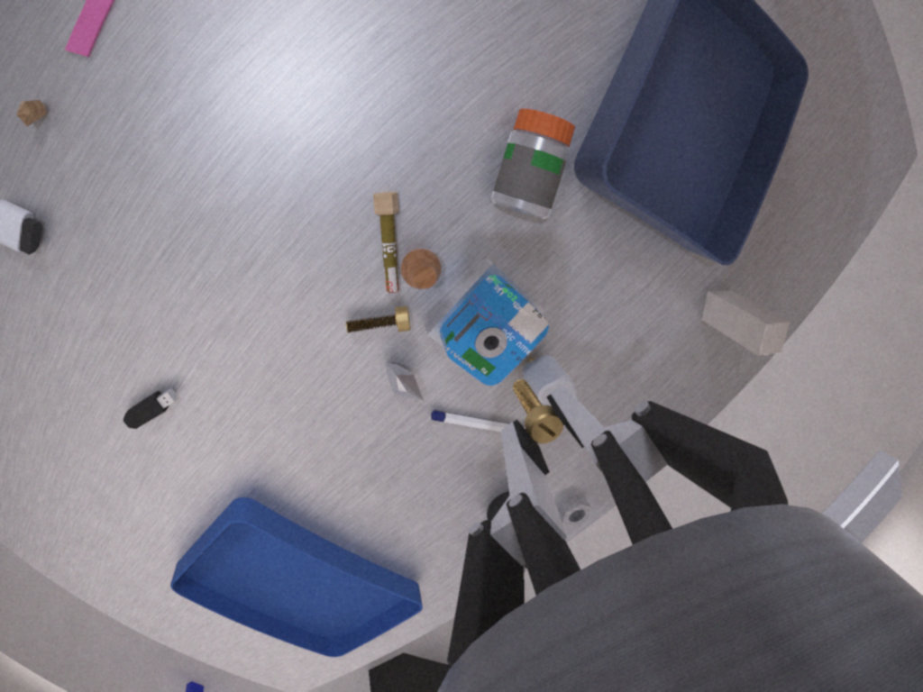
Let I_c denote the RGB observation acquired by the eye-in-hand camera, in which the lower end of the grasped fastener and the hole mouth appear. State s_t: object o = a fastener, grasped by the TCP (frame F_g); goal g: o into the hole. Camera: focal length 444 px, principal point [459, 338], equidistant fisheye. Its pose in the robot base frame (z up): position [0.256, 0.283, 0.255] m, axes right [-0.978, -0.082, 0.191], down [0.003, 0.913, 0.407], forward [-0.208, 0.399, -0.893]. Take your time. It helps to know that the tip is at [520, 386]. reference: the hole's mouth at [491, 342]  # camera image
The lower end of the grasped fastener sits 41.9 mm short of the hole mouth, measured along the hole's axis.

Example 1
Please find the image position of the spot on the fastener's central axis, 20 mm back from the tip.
[533, 407]
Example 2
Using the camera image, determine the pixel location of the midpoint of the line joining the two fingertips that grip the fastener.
[542, 421]
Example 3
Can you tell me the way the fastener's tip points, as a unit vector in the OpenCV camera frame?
[-0.18, -0.38, 0.91]
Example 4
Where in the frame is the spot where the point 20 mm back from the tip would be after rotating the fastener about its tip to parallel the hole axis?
[533, 408]
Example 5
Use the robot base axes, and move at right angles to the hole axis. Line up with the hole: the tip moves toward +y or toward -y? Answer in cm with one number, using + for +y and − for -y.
-0.36
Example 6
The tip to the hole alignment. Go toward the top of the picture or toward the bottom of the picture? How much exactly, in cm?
0.39 cm up
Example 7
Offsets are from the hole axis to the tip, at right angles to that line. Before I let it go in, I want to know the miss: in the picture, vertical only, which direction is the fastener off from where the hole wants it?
Down
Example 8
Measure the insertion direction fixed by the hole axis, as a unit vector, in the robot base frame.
[0.00, 0.00, -1.00]
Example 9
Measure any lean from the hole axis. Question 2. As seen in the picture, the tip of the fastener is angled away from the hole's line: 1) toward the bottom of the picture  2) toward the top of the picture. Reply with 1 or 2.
1
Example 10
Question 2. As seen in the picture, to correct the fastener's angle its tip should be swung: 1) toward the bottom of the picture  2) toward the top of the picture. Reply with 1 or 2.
2
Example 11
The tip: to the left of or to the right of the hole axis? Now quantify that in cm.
0.33 cm right
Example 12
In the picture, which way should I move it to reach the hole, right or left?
left
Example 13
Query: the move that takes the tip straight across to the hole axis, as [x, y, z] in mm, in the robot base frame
[3.6, -3.6, 0.0]
